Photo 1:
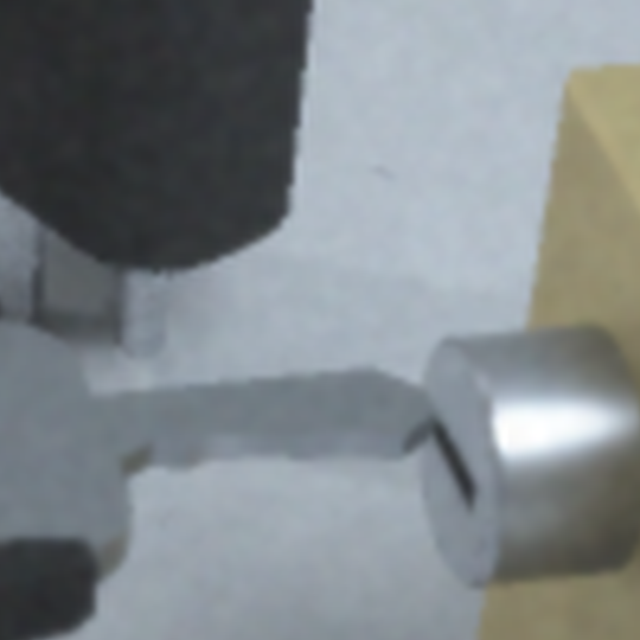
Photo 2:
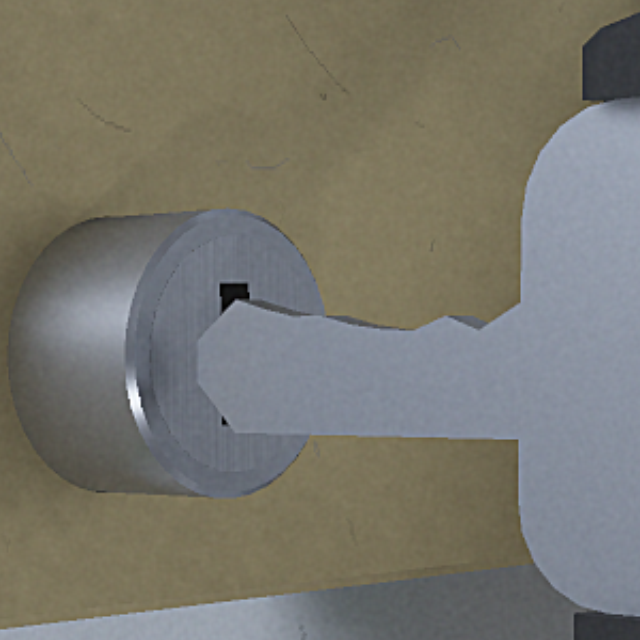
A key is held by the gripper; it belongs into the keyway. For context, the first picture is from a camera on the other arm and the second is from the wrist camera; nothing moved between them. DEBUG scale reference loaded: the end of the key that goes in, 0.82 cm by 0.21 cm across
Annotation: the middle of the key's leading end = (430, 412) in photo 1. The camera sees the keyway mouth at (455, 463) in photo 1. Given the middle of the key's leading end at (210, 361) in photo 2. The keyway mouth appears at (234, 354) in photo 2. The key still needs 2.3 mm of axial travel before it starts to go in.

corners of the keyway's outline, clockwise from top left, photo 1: (439, 412), (477, 486), (472, 514), (435, 440)
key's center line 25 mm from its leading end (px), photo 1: (76, 447)
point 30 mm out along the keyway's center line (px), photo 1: (34, 506)
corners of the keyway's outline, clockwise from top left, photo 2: (219, 283), (248, 282), (250, 423), (221, 425)
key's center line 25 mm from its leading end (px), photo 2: (569, 358)
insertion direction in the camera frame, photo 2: [-0.58, -0.05, 0.81]
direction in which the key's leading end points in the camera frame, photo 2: [-0.58, -0.05, 0.81]
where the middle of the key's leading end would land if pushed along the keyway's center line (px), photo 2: (182, 361)
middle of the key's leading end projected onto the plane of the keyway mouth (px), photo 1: (462, 409)
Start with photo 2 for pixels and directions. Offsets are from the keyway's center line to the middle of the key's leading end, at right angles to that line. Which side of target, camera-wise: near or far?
Near.
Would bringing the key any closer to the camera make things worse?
Yes
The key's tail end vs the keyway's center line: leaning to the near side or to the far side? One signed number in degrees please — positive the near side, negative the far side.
0
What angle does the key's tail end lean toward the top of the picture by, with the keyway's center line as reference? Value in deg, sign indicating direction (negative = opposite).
0
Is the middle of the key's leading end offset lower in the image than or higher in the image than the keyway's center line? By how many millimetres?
lower, 0.4 mm
